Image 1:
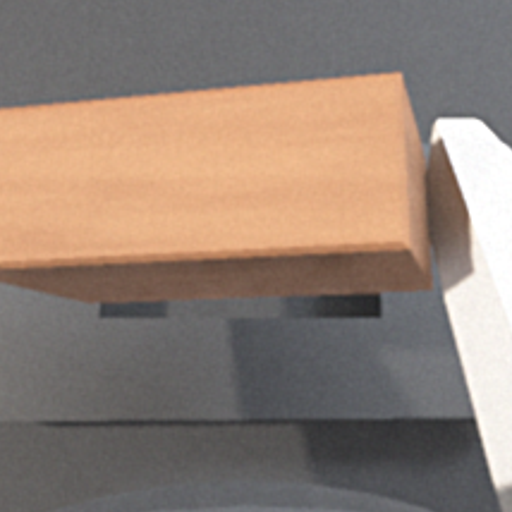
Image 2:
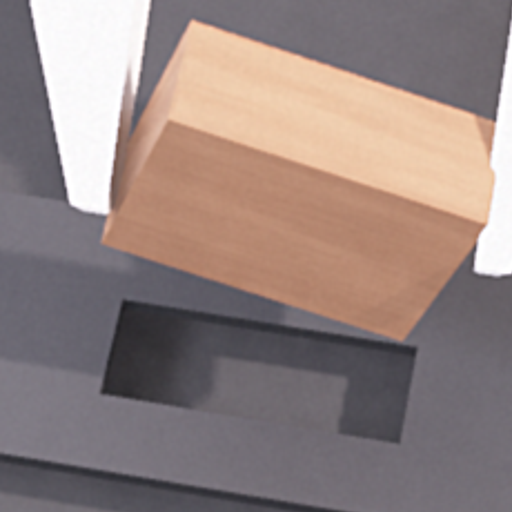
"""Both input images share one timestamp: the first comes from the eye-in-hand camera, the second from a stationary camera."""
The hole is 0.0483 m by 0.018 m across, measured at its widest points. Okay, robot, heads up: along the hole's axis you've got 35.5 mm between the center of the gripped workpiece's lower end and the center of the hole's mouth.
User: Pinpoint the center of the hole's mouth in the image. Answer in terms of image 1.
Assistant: [241, 266]
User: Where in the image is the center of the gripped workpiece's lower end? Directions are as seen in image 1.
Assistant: [253, 234]
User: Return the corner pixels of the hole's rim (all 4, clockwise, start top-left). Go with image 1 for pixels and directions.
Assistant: [102, 214], [377, 215], [381, 317], [99, 318]
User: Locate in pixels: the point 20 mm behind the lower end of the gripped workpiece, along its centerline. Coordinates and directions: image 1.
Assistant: [213, 207]
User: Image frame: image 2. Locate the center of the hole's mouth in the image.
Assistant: [258, 370]
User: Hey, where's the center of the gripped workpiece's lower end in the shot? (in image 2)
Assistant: [261, 246]
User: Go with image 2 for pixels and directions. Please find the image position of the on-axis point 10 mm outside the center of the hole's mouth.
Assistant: [259, 338]
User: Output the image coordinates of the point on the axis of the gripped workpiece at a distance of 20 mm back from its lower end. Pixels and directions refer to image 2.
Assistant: [302, 181]
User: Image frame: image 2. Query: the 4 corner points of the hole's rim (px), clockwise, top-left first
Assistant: [122, 299], [417, 346], [400, 444], [99, 394]
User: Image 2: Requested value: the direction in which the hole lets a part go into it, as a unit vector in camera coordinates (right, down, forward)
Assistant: [0.04, 0.54, 0.84]
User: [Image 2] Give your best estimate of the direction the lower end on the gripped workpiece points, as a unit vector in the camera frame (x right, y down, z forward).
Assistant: [-0.25, 0.48, 0.84]
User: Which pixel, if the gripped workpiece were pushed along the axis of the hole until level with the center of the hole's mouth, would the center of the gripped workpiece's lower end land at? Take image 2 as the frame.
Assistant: [261, 364]
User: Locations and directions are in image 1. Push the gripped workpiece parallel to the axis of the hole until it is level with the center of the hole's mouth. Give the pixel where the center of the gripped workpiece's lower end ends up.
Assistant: [240, 272]
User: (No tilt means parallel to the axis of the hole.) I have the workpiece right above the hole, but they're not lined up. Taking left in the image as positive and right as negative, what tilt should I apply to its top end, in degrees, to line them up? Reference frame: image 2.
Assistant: 17°
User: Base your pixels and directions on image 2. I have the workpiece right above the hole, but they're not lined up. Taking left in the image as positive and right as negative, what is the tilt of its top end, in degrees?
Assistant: -17°
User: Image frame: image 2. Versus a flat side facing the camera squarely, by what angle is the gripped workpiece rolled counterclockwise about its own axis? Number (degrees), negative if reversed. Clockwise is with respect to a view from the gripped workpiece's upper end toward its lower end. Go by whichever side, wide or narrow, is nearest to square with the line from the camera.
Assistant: 17
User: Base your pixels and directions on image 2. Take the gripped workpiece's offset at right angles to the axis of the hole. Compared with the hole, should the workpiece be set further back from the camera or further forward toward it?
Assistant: Further forward
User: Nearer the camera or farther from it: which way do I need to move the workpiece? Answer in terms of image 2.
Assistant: Nearer the camera.
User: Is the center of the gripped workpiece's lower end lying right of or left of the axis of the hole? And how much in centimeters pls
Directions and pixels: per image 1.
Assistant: 0.0 cm
